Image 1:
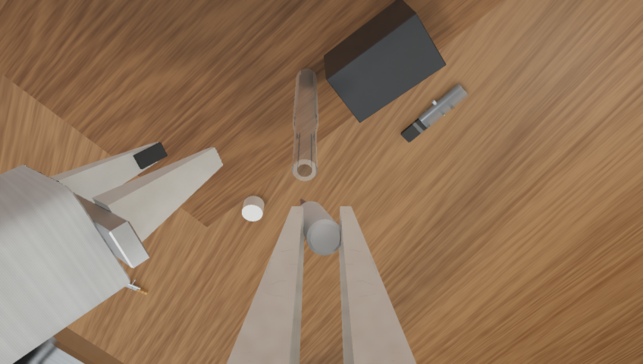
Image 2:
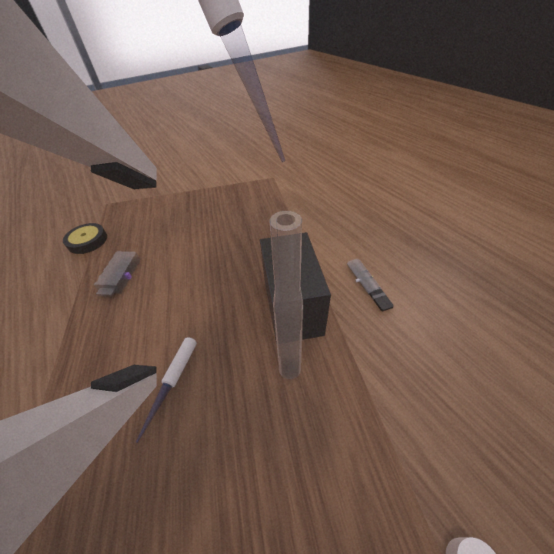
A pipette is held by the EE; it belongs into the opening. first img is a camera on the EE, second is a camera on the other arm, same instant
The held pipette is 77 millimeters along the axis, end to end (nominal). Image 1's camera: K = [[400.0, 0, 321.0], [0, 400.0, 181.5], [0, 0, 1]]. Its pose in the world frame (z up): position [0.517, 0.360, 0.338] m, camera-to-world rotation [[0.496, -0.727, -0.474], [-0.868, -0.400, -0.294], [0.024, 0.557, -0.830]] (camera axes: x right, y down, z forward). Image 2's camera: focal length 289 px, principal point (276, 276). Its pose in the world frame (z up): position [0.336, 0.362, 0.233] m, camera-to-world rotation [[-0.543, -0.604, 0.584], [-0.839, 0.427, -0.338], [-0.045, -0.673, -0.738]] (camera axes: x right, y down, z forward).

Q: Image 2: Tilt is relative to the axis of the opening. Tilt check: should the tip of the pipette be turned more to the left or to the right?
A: left

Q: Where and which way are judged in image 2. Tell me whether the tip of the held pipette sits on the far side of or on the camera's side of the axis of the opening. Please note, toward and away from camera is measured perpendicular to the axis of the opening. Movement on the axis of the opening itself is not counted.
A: Camera's side

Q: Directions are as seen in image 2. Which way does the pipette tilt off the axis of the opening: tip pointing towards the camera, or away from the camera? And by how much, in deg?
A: 20.0° towards

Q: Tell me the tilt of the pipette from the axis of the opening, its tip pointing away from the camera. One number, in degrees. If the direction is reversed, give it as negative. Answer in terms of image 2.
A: -20.0
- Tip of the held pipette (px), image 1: (301, 200)
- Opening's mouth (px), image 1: (304, 170)
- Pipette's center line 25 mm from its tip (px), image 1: (306, 208)
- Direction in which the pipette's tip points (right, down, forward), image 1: [-0.14, -0.09, 0.99]
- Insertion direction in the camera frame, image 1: [-0.02, -0.56, 0.83]
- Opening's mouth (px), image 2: (285, 219)
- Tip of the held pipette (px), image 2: (283, 161)
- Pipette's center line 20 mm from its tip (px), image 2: (258, 98)
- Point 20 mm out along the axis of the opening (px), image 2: (284, 173)
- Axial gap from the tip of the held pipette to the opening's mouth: 25.3 mm
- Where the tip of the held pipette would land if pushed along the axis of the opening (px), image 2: (285, 221)
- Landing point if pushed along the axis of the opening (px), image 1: (302, 171)

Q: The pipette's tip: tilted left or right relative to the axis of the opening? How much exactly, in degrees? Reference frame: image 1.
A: 5.3° left

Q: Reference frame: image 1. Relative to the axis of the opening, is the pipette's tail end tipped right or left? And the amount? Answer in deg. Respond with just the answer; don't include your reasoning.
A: 5.3° right
